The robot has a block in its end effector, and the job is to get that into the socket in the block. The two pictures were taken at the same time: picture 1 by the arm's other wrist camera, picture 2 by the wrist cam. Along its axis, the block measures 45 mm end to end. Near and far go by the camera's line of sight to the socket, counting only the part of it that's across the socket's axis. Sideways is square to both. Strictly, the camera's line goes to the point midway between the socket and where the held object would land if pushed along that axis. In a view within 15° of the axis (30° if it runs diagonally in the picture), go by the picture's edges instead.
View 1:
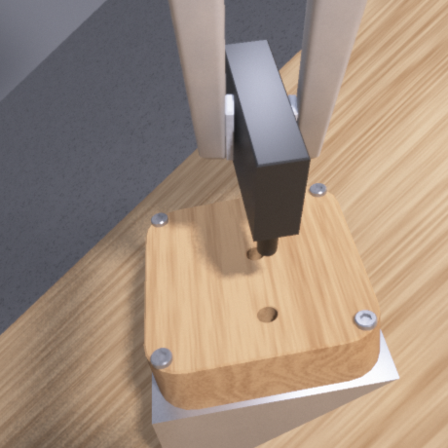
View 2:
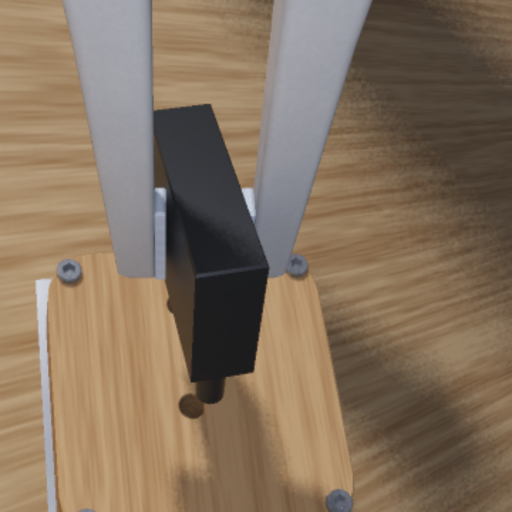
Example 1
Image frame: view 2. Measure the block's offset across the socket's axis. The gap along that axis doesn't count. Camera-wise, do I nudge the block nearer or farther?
farther

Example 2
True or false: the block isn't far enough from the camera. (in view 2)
True

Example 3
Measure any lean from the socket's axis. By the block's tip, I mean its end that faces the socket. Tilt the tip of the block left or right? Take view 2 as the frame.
Left

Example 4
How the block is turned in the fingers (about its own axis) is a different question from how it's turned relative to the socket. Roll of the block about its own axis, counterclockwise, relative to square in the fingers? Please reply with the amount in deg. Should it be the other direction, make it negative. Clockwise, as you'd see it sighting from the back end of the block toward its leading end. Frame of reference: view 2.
11

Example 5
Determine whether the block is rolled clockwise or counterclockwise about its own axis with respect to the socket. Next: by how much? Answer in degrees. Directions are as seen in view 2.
counterclockwise, 4°

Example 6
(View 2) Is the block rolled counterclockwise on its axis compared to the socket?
yes

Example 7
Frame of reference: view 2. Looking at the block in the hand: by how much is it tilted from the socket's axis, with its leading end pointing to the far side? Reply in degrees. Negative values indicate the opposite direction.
-10
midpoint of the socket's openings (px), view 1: [260, 281]
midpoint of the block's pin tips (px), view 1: [256, 211]
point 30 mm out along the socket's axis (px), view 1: [247, 207]
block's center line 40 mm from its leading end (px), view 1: [262, 113]
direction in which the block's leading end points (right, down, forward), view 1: [0.00, 0.60, 0.80]
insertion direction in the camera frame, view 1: [0.15, 0.77, 0.62]
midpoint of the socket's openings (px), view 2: [185, 354]
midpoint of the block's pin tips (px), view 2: [195, 342]
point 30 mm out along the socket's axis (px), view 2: [210, 301]
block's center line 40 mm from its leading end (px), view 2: [202, 204]
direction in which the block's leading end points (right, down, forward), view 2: [0.00, 0.60, 0.80]
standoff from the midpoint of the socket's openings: 22.7 mm
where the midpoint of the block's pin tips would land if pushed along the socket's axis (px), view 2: [178, 378]
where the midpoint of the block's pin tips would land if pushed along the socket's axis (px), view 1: [266, 266]

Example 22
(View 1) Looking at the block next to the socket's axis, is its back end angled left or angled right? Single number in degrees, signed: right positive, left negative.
7

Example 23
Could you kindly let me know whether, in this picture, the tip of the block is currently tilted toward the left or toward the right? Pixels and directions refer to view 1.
The tip is tilted toward the left.

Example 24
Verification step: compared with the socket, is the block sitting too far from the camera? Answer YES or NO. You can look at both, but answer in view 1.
YES
